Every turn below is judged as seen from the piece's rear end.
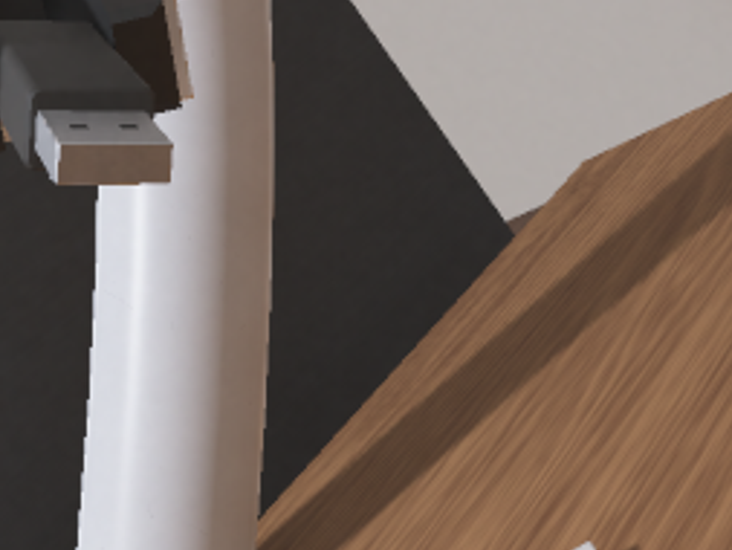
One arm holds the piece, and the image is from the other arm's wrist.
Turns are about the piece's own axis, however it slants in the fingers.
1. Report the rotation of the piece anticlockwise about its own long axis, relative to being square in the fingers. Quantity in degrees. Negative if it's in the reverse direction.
14.2
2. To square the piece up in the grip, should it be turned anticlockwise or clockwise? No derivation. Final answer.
Clockwise
